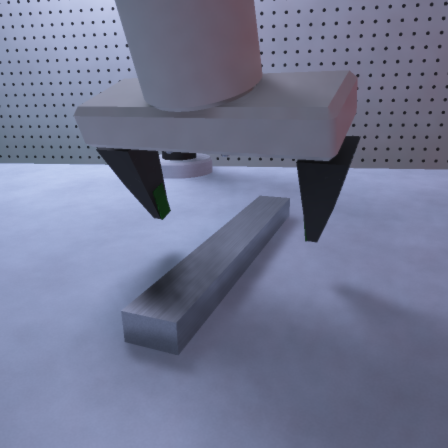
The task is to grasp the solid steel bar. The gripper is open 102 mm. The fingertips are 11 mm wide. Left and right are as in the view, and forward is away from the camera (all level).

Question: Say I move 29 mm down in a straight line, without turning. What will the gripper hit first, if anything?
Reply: The table
